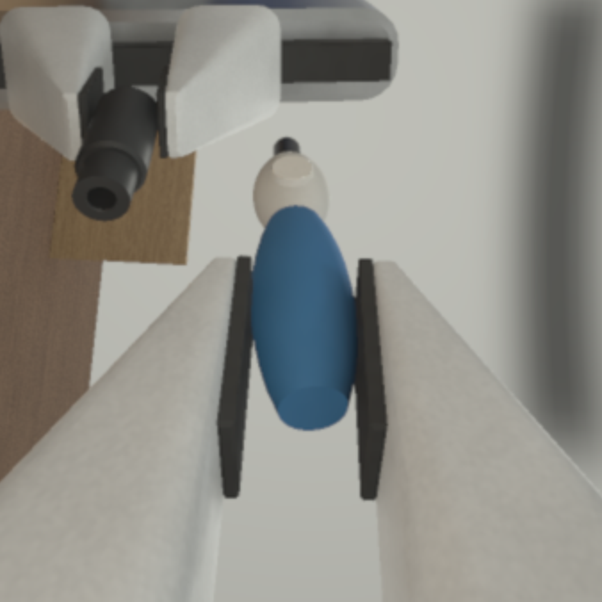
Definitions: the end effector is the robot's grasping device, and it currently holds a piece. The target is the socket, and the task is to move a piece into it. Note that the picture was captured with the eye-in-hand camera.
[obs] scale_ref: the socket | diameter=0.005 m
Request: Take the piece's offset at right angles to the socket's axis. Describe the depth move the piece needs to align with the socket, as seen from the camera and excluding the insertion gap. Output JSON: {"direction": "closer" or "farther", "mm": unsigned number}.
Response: {"direction": "farther", "mm": 17.2}
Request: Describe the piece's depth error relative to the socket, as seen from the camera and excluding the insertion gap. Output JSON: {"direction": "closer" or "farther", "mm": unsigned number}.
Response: {"direction": "closer", "mm": 17.2}
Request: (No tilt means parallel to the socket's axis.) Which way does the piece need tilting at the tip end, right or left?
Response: Right
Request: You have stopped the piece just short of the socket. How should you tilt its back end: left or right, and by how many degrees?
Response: Left, 3°
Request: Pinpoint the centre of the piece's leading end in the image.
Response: (286, 145)
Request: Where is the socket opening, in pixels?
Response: (101, 199)
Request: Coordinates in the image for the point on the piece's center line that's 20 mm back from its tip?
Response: (294, 225)
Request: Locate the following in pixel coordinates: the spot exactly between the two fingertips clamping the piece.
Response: (303, 294)
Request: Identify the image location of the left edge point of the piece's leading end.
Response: (276, 143)
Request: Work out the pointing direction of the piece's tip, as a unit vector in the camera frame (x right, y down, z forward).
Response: [-0.09, -0.54, 0.84]
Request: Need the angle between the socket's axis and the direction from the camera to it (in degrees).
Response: 41
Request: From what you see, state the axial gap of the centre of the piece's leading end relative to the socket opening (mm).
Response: 0.2
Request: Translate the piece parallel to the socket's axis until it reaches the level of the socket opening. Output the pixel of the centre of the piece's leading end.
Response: (286, 144)
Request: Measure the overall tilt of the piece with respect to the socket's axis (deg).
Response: 3
